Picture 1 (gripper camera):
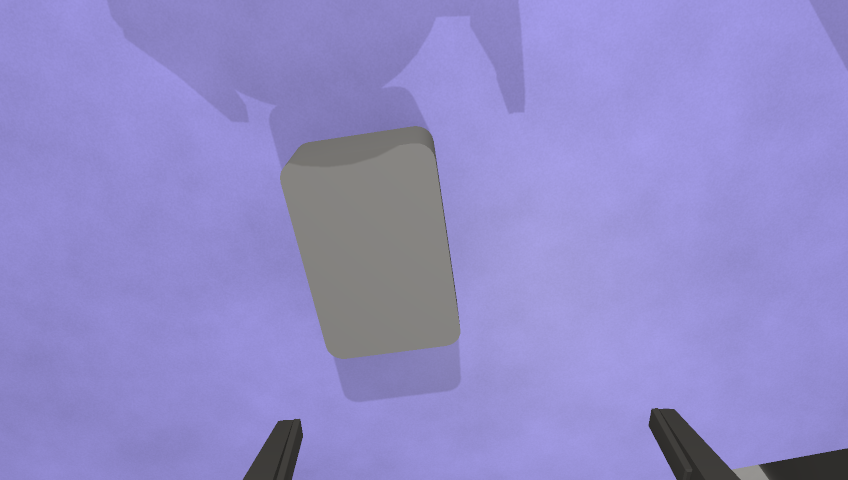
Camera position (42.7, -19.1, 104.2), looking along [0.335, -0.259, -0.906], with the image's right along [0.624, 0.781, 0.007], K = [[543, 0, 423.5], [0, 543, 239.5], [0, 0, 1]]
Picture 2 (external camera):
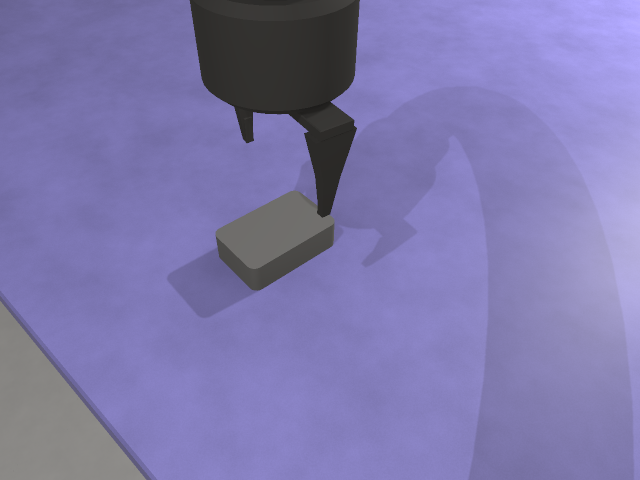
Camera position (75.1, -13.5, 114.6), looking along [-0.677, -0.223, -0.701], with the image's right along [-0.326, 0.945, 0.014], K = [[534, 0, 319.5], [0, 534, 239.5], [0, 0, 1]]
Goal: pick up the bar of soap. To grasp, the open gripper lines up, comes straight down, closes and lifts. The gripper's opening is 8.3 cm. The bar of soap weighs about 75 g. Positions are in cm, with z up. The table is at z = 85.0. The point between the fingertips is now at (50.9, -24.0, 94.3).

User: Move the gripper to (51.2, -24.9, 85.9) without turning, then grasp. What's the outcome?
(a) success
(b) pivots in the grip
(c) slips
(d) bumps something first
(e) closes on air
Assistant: d

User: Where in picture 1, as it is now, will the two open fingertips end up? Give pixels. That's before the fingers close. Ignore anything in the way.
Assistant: (333, 281) and (547, 274)

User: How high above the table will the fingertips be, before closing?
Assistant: 0.9 cm
